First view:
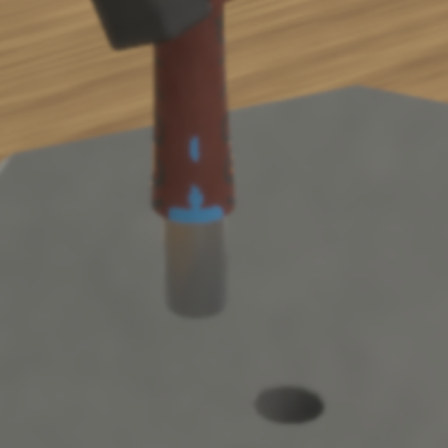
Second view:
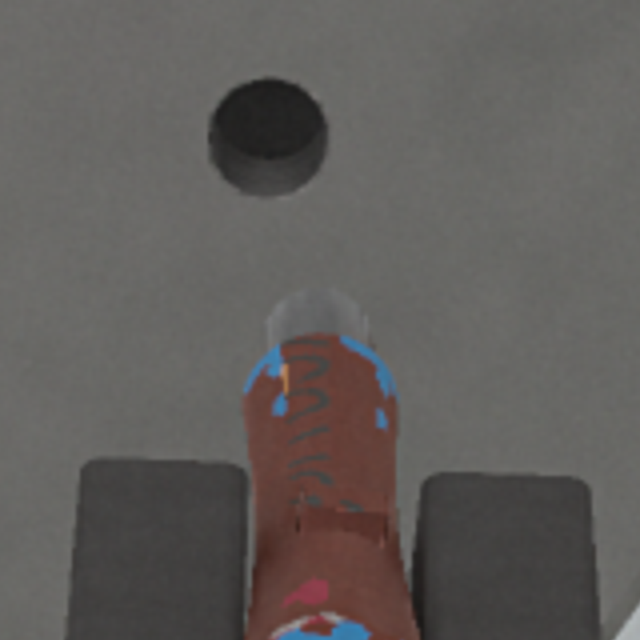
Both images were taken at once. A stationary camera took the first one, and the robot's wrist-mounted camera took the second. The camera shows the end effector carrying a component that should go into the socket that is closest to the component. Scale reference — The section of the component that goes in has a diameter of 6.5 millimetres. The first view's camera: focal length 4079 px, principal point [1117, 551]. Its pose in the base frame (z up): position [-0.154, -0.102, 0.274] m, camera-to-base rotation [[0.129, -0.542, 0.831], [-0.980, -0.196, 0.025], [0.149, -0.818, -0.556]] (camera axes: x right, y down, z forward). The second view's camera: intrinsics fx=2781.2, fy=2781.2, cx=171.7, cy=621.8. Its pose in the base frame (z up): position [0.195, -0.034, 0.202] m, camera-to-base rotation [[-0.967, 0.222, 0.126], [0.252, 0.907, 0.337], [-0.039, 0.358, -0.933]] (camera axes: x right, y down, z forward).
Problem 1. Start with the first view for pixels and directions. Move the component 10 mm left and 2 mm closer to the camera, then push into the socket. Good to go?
Not yet. That move goes the wrong way. Swing the component's back end 2.8° right, pivoting on its tip. Shift the component 10 mm right and 2 mm closer to the camera. Then guide it straight in.
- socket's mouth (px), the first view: [288, 404]
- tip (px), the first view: [196, 303]
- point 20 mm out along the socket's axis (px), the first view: [295, 241]
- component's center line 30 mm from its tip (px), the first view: [189, 45]
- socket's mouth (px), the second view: [268, 139]
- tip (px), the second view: [316, 339]
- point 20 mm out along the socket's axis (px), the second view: [265, 211]
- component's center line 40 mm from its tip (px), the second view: [330, 613]
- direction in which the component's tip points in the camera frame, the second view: [0.03, -0.41, 0.91]
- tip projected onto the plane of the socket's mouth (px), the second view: [315, 295]
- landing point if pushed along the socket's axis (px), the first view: [194, 387]
